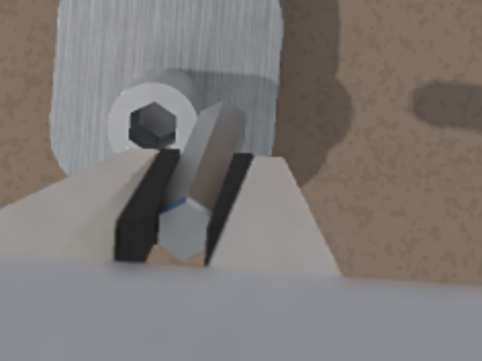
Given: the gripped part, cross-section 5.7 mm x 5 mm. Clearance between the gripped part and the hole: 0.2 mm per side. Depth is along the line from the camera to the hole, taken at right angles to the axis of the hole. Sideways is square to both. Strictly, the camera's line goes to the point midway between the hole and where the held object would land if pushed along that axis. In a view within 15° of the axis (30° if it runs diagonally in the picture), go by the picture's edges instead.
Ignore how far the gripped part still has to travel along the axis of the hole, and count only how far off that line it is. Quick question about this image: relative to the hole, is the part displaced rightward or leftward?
It's displaced rightward.
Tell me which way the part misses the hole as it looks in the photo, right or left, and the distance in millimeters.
Right, 6.8 millimeters
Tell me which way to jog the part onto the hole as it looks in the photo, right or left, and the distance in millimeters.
Left, 6.8 millimeters
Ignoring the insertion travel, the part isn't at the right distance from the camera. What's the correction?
Move it farther from the camera.
